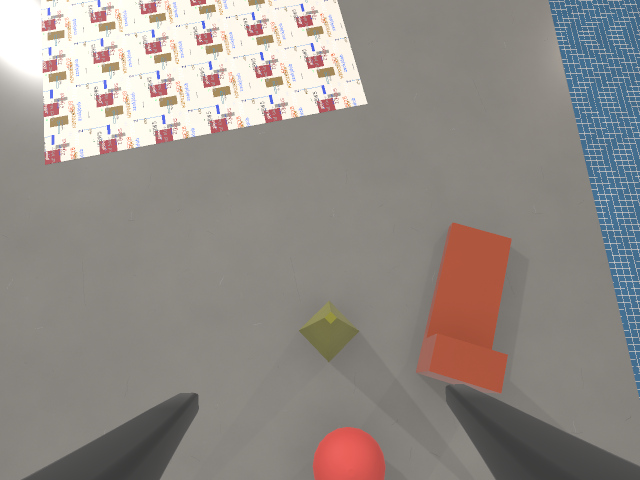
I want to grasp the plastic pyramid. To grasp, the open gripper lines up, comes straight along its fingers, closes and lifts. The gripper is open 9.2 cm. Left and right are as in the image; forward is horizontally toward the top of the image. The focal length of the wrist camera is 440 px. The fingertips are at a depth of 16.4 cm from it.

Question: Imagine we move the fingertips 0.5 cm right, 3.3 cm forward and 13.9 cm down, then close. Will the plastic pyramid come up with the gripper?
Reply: No

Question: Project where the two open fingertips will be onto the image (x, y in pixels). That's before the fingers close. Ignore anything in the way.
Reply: (263, 343) and (395, 339)

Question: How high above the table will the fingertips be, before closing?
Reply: 3.9 cm

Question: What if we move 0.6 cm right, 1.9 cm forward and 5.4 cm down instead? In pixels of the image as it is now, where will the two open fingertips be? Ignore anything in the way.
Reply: (243, 356) and (426, 351)

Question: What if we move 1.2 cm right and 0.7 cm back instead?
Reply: (230, 423) and (481, 415)
